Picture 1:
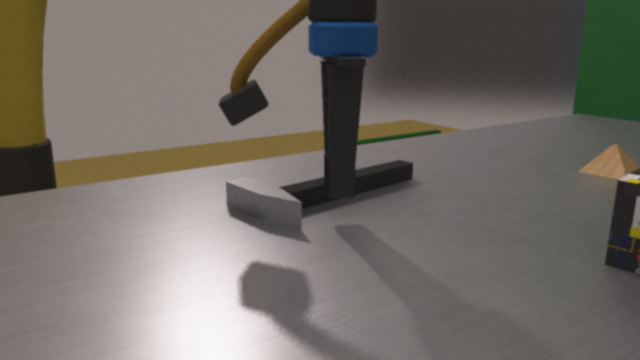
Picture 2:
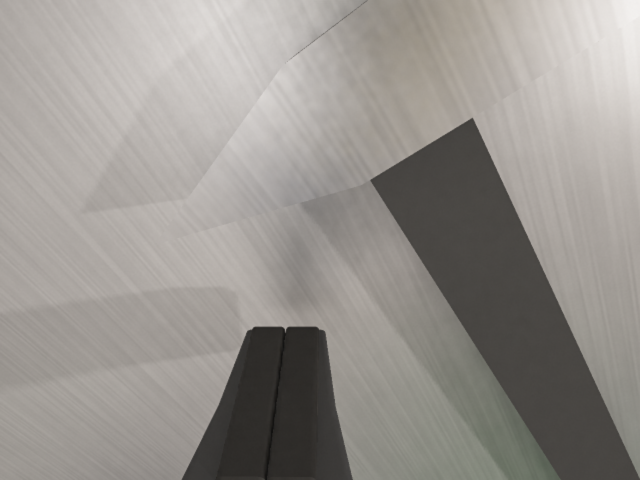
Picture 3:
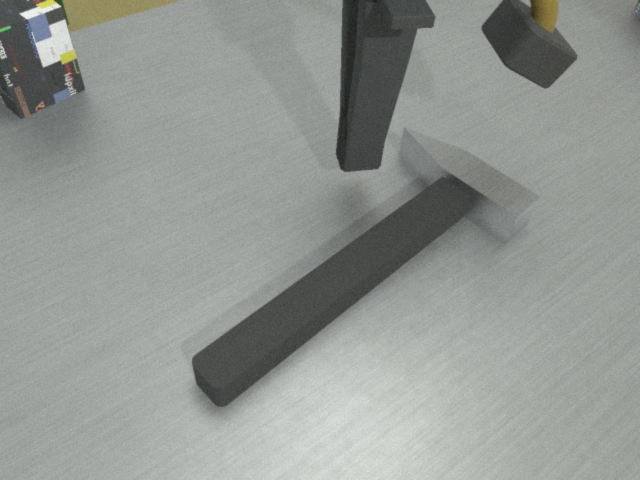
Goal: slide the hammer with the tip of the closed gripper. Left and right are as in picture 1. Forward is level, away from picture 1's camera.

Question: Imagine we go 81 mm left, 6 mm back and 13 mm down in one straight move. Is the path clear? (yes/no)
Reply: no
